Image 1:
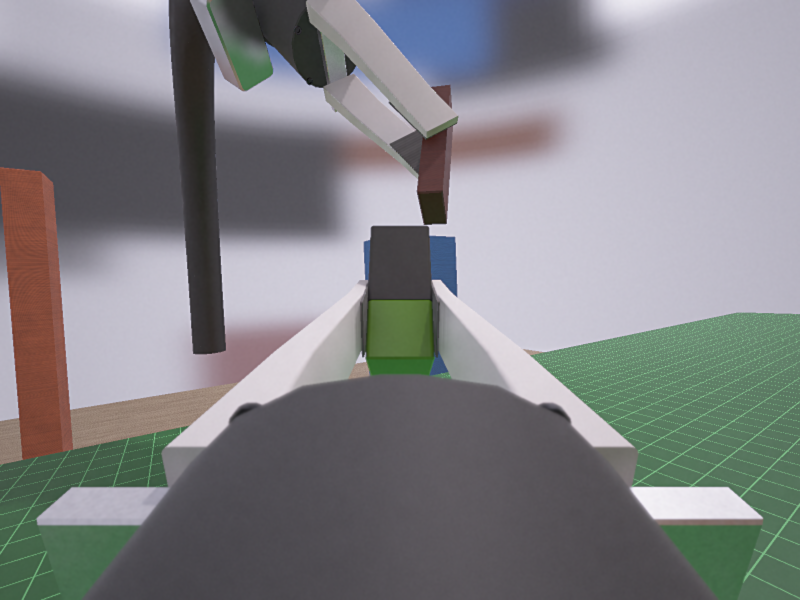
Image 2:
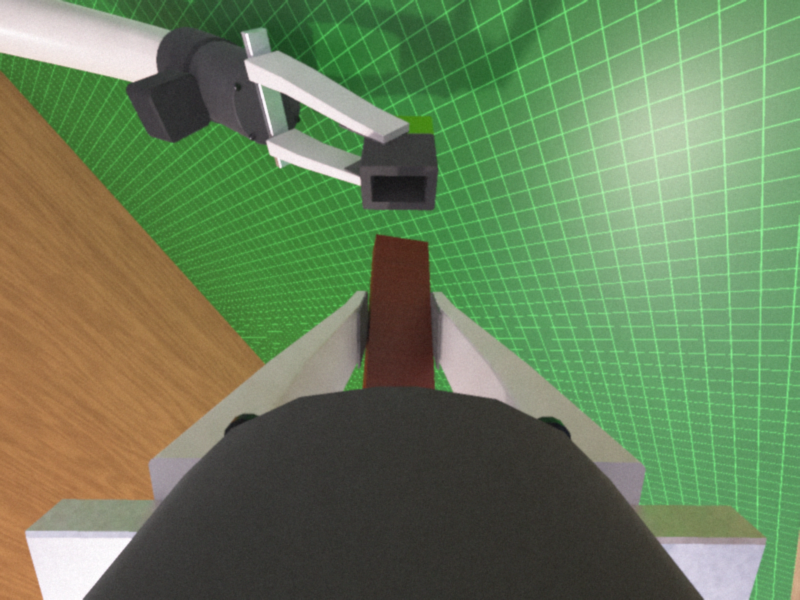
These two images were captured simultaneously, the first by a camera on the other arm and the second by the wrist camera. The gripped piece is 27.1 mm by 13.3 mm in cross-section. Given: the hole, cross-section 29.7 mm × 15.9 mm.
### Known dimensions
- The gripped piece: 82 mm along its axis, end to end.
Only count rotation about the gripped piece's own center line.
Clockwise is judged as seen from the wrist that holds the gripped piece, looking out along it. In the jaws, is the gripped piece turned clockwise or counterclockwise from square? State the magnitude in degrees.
clockwise, 11 degrees

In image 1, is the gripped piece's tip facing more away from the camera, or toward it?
toward

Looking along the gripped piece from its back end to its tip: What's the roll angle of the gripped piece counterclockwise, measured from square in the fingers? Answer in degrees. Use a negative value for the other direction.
-11

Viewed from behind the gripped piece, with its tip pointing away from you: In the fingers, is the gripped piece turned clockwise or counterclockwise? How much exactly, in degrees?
clockwise, 11 degrees

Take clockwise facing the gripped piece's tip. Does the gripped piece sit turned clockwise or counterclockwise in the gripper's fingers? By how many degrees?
counterclockwise, 11 degrees
